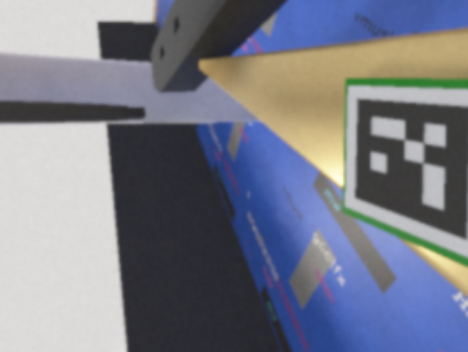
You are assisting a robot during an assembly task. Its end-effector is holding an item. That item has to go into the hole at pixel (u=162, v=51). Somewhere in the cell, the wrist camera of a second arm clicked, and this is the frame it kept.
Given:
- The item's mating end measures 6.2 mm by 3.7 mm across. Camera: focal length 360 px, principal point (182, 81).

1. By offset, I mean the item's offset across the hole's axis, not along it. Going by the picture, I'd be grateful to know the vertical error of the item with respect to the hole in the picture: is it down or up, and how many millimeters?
Down, 21.9 mm
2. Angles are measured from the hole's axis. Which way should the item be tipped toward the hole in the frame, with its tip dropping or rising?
rising
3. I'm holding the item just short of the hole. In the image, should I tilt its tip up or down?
Up
